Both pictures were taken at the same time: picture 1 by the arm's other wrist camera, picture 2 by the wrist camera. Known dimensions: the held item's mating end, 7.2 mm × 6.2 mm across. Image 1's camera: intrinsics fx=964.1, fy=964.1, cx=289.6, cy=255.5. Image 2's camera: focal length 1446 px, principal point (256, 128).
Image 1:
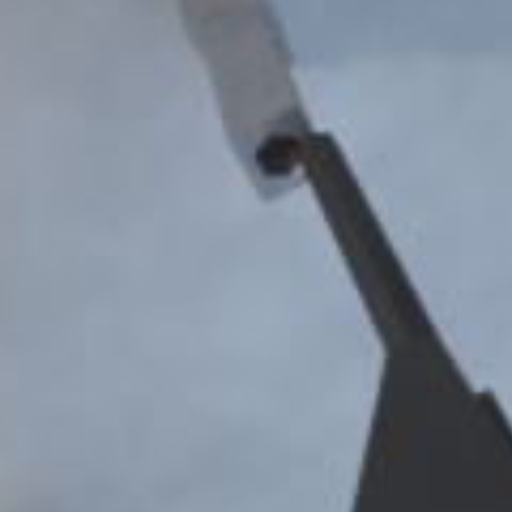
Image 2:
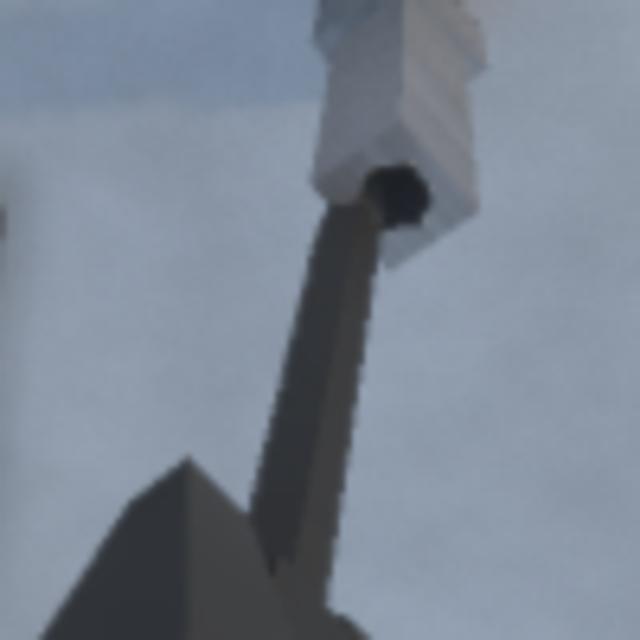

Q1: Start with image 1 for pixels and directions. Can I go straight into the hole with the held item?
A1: Not yet. Shift the held item 6 mm left. Then slide it straight in.
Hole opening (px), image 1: (280, 156)
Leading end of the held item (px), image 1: (317, 149)
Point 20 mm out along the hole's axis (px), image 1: (306, 227)
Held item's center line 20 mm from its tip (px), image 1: (353, 223)
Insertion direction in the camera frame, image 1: [-0.18, -0.57, 0.80]
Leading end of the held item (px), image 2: (348, 231)
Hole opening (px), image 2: (394, 198)
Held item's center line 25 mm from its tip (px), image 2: (323, 358)
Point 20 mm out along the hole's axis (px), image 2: (391, 293)
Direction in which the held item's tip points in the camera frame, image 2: [0.15, -0.38, 0.91]
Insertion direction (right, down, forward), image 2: [0.10, -0.39, 0.92]
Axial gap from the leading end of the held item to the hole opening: 2 mm
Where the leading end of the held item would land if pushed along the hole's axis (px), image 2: (349, 222)
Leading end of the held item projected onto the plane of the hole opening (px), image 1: (314, 143)
